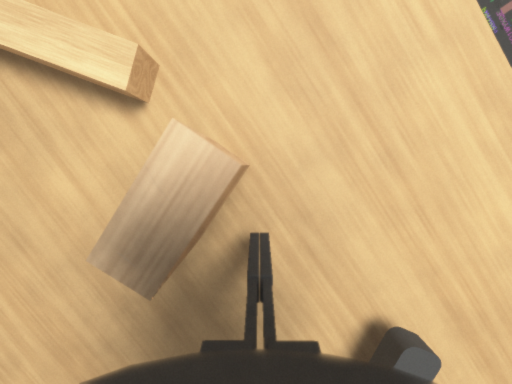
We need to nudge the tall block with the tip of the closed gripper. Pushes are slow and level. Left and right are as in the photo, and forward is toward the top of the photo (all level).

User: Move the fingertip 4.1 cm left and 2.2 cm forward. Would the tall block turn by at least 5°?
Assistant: Yes

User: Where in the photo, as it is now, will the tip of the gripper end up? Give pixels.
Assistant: (185, 203)

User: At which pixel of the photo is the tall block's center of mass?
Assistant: (191, 198)
